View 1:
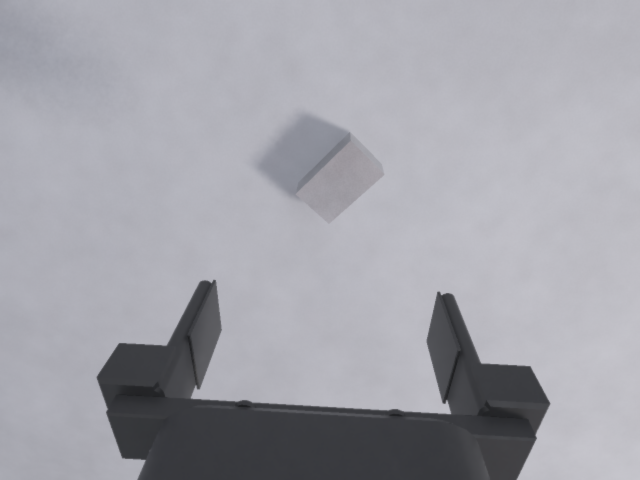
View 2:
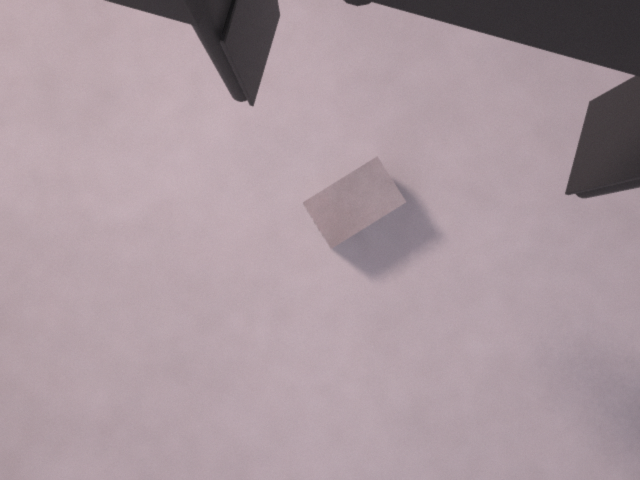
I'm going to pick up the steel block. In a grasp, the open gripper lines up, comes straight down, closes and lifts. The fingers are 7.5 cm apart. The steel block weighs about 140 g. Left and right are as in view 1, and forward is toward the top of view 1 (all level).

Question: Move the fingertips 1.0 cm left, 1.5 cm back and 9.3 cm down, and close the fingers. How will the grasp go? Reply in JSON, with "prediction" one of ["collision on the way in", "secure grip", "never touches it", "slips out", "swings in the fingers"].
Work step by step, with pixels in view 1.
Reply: Open fingertips: (248, 223) and (378, 229)
Their height above the table: 1.1 cm
Way in: clear.
The fingers overlap it by 0.6 cm from their tips.
They meet a corner or a slope.
That's too steep for friction to hold.
Answer: {"prediction": "slips out"}
